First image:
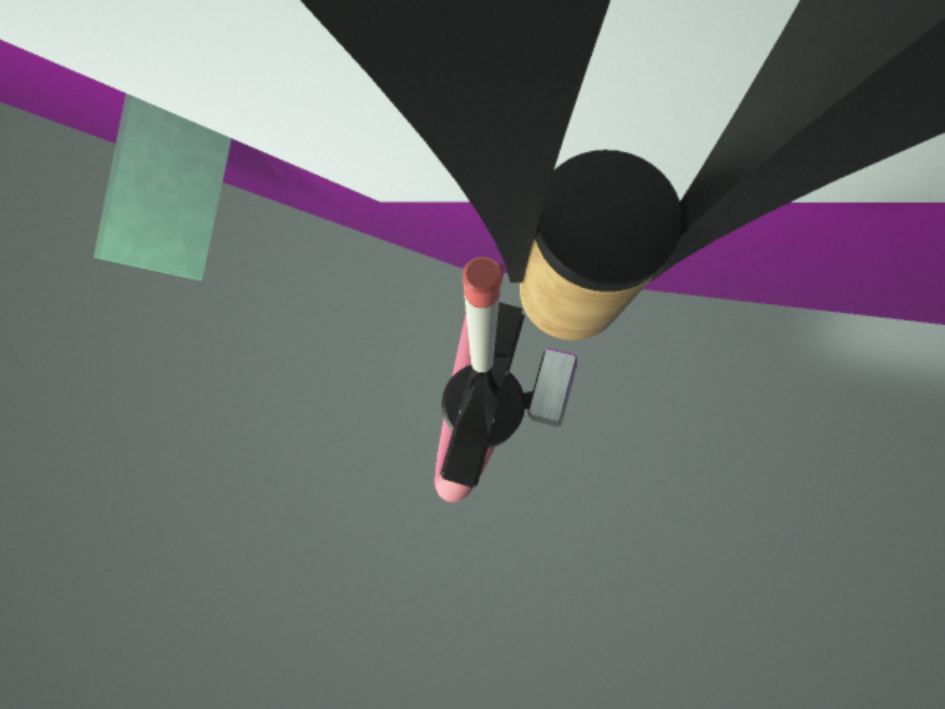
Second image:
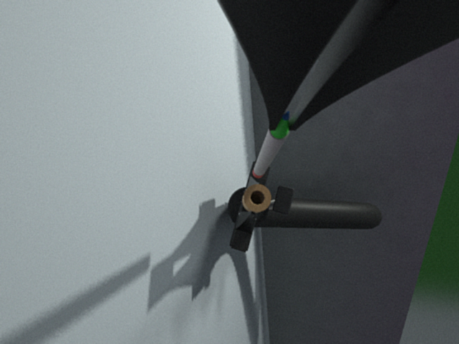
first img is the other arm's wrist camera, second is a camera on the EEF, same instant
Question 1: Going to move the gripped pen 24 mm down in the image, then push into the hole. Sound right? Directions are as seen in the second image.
Yes. It's already straight, so go ahead.
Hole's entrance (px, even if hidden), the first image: (571,289)
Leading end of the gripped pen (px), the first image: (482,273)
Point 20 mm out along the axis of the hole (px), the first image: (560,312)
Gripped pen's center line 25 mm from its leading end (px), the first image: (482,302)
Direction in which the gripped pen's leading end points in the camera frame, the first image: [-0.02, -0.21, -0.98]
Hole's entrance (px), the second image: (257,197)
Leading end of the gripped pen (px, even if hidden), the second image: (258,172)
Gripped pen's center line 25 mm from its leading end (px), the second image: (260,167)
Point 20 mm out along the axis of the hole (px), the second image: (259,195)
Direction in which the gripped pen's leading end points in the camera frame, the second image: [0.02, 0.19, 0.98]
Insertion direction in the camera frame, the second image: [0.02, 0.19, 0.98]
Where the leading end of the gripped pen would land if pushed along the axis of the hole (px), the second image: (257,173)
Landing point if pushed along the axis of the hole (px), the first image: (482,268)
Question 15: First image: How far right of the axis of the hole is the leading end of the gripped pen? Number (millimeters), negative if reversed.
-24
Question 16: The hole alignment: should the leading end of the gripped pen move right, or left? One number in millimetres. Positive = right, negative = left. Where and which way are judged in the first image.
+24
